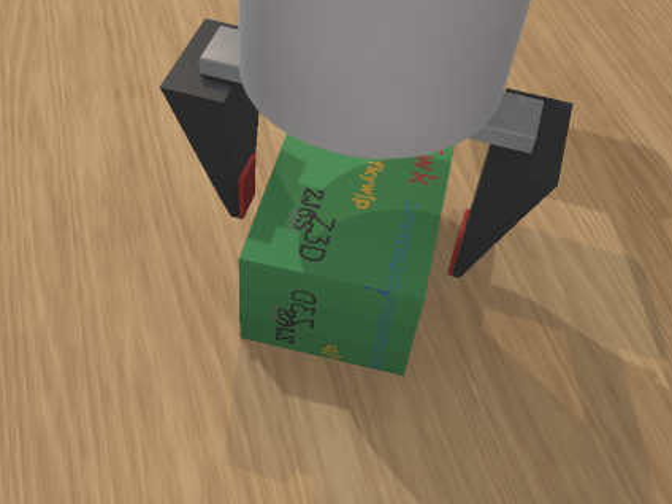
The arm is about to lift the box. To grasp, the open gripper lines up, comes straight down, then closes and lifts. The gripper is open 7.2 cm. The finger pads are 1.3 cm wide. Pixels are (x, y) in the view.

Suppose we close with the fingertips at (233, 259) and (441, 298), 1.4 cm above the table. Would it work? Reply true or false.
true
